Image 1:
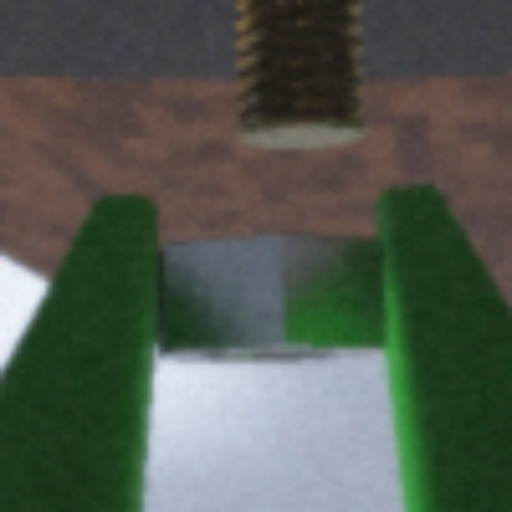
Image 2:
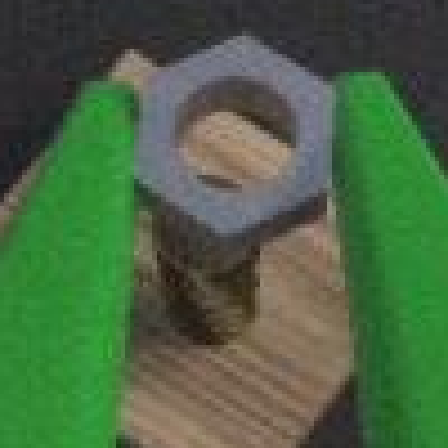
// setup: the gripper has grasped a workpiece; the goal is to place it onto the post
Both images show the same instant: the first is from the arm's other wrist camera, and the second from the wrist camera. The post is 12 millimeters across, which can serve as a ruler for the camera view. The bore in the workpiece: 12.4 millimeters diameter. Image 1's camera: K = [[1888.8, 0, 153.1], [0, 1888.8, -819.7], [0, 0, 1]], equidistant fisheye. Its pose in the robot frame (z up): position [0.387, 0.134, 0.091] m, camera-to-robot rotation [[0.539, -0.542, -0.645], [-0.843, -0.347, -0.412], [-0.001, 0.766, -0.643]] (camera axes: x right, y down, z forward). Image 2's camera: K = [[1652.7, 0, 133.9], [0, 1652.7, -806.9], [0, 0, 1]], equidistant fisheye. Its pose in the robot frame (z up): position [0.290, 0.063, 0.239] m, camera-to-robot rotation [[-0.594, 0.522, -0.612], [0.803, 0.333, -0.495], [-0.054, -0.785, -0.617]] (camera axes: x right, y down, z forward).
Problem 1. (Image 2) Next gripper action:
Move the workpiece 3.3 mm to the left and 3.7 mm toward the viewer. Then guide it straight on.
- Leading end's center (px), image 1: (268, 248)
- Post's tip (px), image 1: (302, 137)
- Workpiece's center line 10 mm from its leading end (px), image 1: (270, 354)
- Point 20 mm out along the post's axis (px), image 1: (307, 352)
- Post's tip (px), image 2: (205, 222)
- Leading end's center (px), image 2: (235, 163)
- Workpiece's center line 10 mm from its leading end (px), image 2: (234, 133)
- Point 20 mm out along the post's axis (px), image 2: (202, 168)
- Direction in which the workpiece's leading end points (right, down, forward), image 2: [0.05, 0.79, 0.62]
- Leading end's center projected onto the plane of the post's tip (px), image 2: (235, 189)
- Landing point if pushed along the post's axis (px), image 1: (266, 146)

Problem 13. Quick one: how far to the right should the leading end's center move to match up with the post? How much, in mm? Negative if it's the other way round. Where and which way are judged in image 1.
+3.3

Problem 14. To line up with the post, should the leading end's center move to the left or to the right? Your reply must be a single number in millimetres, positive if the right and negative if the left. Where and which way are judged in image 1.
+3.3
